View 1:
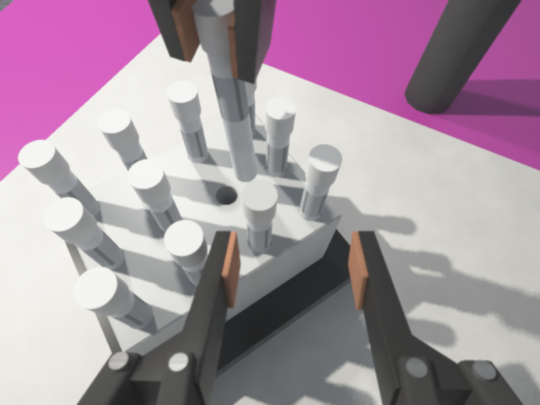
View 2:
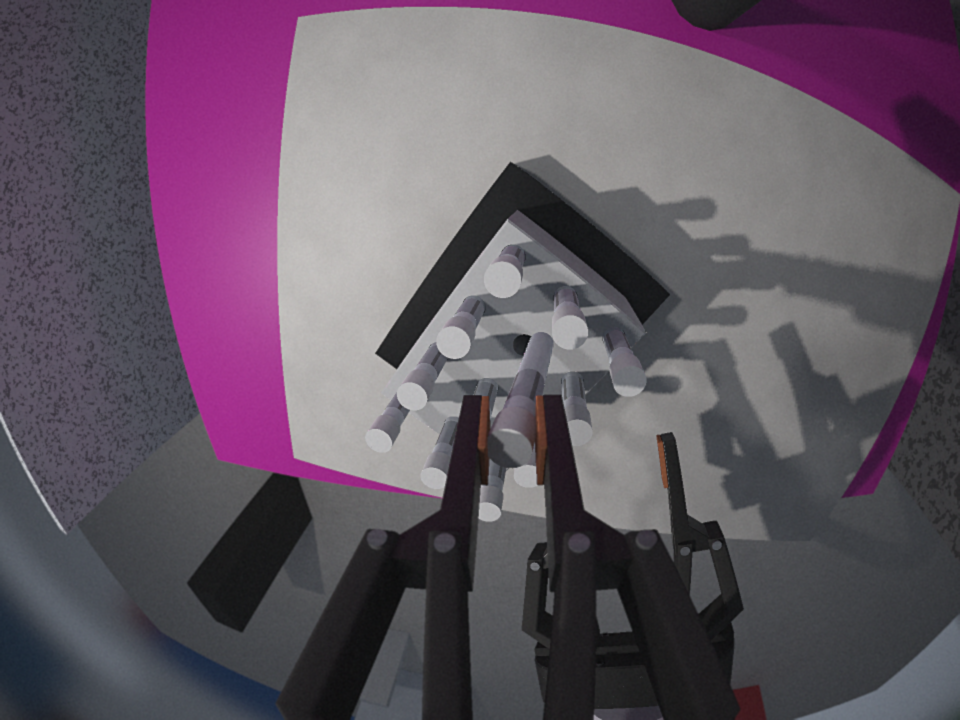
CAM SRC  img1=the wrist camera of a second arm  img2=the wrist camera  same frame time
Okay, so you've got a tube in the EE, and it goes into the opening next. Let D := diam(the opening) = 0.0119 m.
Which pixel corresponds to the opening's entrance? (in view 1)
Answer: [226, 195]
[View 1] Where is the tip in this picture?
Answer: [246, 174]
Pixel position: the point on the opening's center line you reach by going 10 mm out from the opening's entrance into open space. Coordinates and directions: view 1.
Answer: [225, 185]
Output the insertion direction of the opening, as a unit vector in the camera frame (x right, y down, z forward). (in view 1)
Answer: [-0.03, 0.48, 0.88]
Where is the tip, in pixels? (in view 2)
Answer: [541, 342]
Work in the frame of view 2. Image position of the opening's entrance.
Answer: [524, 345]
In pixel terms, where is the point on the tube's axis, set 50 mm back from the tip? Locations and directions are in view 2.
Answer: [526, 392]
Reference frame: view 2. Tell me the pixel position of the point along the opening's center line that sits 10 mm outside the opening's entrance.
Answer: [523, 353]
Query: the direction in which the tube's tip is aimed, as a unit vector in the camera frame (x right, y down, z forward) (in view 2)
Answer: [0.23, -0.39, 0.89]
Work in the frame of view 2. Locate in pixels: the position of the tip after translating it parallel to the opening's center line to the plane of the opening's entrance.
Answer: [542, 331]
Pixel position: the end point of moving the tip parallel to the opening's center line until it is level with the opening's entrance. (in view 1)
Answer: [247, 188]
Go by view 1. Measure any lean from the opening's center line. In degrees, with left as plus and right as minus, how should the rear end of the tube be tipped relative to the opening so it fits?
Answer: -4°
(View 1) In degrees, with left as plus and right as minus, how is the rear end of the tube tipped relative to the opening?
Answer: +4°
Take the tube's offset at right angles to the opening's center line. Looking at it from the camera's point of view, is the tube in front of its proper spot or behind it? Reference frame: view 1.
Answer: behind
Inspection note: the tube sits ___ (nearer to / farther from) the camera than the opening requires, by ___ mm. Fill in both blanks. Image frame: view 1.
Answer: Farther from, 2.8 mm
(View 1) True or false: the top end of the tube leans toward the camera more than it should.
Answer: False
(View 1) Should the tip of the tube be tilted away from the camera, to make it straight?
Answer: Yes
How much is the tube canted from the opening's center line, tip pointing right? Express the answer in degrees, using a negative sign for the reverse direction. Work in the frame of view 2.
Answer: 5
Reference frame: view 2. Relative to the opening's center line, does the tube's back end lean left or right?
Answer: left
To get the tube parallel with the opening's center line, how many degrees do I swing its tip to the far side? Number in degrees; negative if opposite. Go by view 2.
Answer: -1
